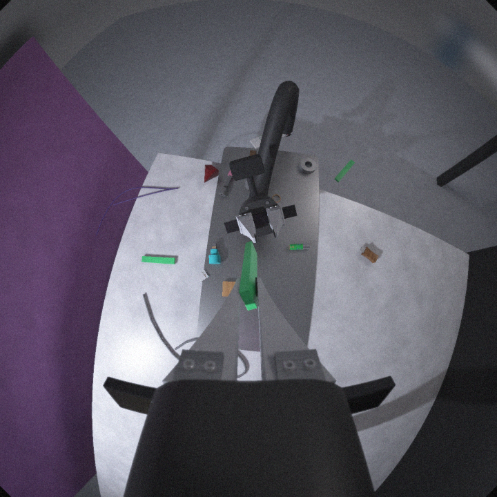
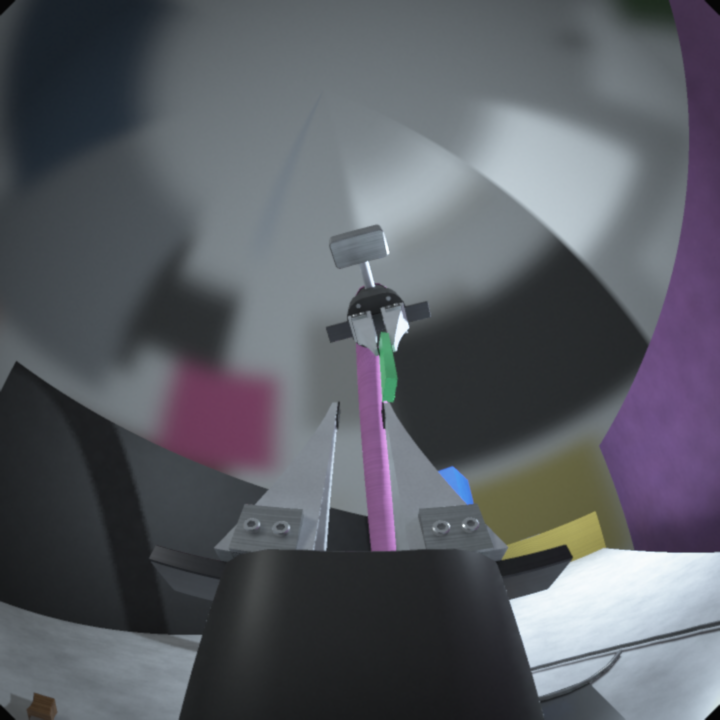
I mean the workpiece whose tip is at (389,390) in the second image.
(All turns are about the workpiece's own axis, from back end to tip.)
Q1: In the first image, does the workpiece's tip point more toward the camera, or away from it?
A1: Away

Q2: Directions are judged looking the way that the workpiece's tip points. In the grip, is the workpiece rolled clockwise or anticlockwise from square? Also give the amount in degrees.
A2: 22 degrees anticlockwise

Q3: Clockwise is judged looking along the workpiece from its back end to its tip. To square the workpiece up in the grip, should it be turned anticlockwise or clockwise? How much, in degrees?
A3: 22 degrees clockwise
